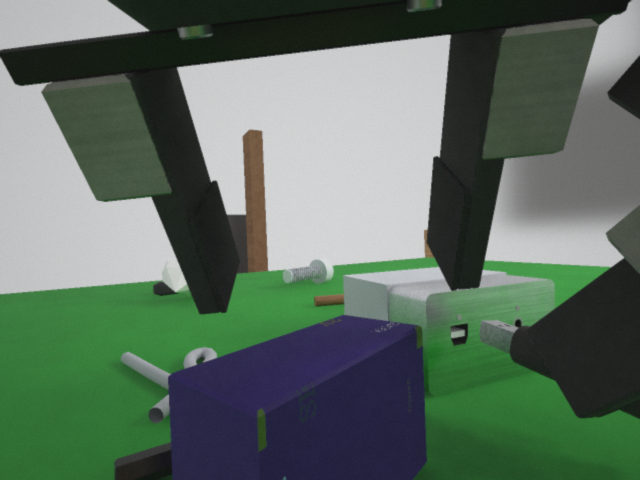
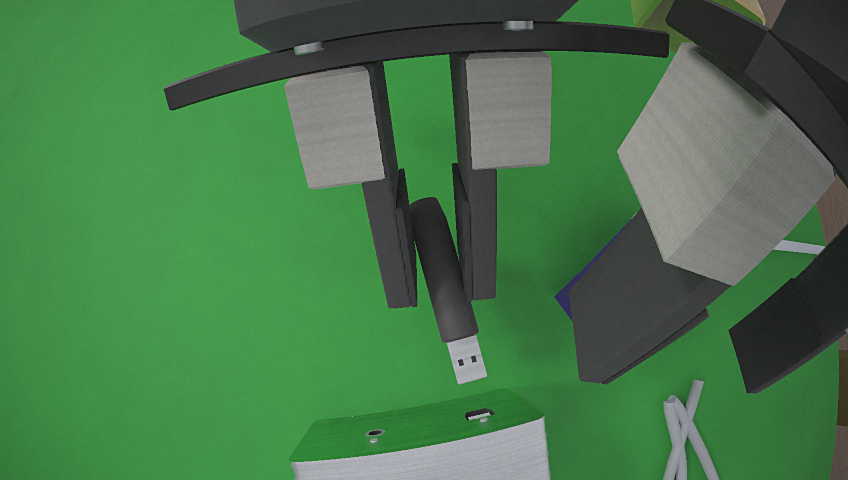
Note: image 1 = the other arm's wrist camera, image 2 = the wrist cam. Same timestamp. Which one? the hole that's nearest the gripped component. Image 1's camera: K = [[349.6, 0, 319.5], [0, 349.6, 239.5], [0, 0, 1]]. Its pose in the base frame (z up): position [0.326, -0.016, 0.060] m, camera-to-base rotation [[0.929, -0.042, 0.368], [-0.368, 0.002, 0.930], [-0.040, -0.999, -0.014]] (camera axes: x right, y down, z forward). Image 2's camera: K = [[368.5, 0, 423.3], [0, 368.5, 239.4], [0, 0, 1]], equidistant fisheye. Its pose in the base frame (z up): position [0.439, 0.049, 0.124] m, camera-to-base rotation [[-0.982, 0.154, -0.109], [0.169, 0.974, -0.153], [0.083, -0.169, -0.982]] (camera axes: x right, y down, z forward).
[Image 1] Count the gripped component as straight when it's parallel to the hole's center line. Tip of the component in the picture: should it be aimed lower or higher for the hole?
lower
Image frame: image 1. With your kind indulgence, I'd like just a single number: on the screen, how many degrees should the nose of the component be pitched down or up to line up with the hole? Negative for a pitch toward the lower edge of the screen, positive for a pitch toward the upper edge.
-5°
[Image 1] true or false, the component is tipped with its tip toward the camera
true
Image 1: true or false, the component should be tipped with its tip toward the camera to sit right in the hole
false
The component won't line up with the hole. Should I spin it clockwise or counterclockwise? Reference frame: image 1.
Spin it 8° counterclockwise.
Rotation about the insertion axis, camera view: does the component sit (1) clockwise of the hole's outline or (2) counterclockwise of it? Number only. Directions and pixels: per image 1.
1
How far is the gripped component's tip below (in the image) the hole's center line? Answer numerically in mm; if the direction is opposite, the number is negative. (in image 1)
-4.3
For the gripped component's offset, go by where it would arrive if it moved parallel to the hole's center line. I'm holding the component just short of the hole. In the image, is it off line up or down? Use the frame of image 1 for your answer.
up
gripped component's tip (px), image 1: (487, 330)
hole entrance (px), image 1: (459, 334)
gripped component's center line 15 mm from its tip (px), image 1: (530, 347)
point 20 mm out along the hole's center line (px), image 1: (505, 350)
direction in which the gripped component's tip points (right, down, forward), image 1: [-0.44, -0.11, 0.89]
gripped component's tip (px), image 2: (472, 379)
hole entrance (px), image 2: (478, 413)
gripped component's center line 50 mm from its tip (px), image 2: (425, 210)
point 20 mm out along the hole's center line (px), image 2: (467, 348)
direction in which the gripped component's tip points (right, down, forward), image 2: [0.25, 0.93, -0.26]
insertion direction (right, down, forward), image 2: [0.17, 0.97, -0.15]
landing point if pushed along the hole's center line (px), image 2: (478, 418)
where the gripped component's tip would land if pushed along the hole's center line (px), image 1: (461, 322)
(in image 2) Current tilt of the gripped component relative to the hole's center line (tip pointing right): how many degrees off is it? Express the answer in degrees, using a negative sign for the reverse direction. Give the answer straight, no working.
6
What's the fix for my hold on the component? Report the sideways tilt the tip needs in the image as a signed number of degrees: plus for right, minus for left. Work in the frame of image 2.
-6°
